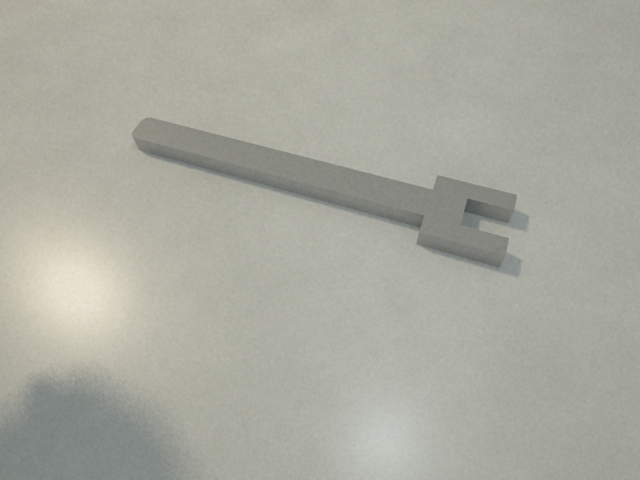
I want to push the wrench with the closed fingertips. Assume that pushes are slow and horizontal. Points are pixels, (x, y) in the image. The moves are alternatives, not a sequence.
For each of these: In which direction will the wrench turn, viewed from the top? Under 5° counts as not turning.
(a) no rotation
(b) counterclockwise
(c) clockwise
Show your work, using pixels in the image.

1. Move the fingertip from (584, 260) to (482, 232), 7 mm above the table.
Center of mass: (324, 181)
Looking along the push, its line passes 7 mm left of the center of mass.
The fingertip meets that side 34° from head-on, so it slides along it, and the force ends up near the center of mass.
Answer: a

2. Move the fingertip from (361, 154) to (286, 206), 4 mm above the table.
Center of mass: (324, 181)
Looking along the push, its line passes 2 mm right of the center of mass.
That leaves almost no lever to turn it.
Answer: a
